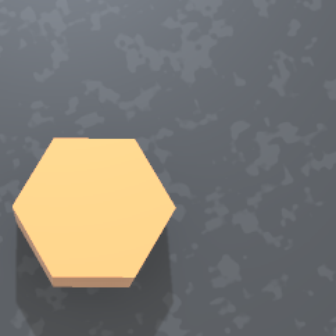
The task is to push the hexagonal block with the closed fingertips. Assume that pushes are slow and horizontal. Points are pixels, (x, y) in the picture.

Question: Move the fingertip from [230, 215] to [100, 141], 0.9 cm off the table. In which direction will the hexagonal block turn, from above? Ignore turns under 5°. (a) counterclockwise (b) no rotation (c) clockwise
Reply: a
